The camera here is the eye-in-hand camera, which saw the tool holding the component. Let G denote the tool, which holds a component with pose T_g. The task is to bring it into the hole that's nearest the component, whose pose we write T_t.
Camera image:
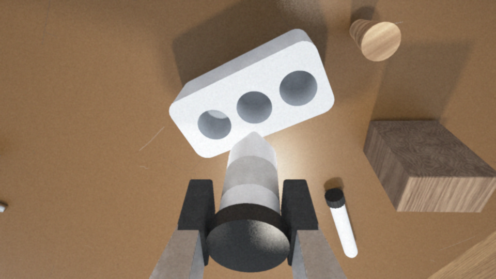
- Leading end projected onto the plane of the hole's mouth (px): x=255, y=105
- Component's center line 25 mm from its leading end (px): x=252, y=161
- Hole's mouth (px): x=254, y=108
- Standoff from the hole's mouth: 41.1 mm
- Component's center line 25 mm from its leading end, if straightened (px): x=252, y=161
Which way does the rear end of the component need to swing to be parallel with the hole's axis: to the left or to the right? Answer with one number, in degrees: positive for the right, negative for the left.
0
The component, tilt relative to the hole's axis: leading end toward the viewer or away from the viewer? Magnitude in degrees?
0°
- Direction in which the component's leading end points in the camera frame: [0.05, -0.54, 0.84]
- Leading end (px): x=254, y=135
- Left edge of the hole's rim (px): x=236, y=106
